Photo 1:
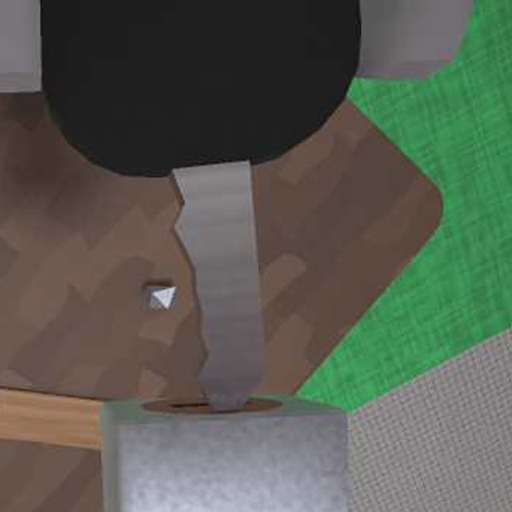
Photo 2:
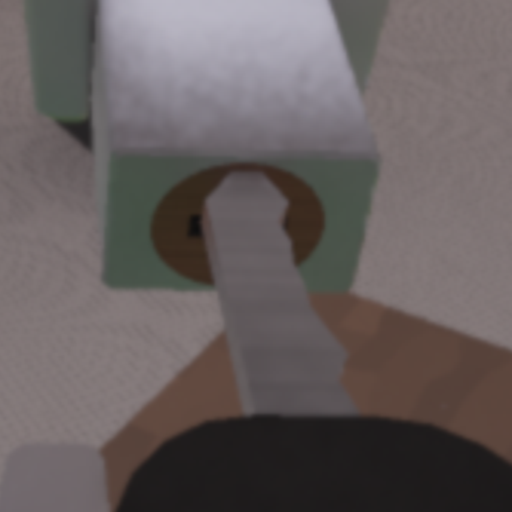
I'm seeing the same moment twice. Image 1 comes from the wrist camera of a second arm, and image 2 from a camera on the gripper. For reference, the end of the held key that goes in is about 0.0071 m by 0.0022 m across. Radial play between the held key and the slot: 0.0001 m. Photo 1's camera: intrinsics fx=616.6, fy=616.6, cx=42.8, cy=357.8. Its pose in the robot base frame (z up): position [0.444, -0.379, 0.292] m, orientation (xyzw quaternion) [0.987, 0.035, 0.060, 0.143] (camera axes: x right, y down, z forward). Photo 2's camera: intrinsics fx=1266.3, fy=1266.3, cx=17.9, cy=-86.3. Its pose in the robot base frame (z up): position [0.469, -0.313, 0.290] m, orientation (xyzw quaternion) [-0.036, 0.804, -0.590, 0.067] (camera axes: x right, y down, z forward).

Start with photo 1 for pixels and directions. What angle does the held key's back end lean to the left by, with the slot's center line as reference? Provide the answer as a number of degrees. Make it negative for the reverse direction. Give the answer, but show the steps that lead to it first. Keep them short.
Tip at (224,408)
30 mm back along its center line: (195,61)
If it were straight, that would be at (212,60)
The difference has a component of 17.2 px to the left
At about 12.2 px/mm, that's 17.2 / 12.2 = 1.4 mm
Its back end leans asin(1.4 / 30) = 3° that way, so its tip points to the right
Final answer: 3
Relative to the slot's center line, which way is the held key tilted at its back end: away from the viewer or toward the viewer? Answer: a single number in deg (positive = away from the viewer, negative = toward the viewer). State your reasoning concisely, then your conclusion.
Tip at (224,408)
30 mm back along its center line: (195,61)
If it were straight, that would be at (212,60)
The difference has a component of 3.0 px toward the viewer
At about 4.83 px/mm, that's 3.0 / 4.83 = 0.6 mm
Its back end leans asin(0.6 / 30) = 1° that way, so its tip points away from the viewer
Final answer: -1
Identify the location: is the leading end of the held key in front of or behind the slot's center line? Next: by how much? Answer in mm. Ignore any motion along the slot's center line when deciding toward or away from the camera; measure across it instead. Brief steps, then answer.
Photo 1: tip at (224,408), slot at (209,404)
Photo 2: tip at (244,182), slot at (237,227)
Let g be the gap along the axis, d the offset away from photo 1's camera, and s the offset to the right in photo 1
s ≈ 1.3 mm
In photo 1 it looks -0.3 mm out along the axis: 0.99 g + 0.12 d = -0.3
In photo 2 it looks -3.0 mm out along the axis: 0.73 g + 0.6 d - 0.34 s = -3.0
Solving: g = 0.3 mm, d = -4.6 mm
Final answer: in front, 4.6 mm
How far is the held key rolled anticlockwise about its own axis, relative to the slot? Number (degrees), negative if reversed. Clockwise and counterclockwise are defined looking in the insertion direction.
-4
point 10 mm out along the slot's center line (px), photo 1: (205,299)
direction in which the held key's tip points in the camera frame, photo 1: [0.10, 0.99, 0.05]
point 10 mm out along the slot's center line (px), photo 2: (256,335)
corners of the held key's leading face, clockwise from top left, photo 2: (232,171), (261,172), (256,194), (227,193)
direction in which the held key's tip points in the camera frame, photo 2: [-0.04, -0.53, 0.85]
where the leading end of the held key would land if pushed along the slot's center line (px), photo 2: (244,180)
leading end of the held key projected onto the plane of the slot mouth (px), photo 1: (224,410)
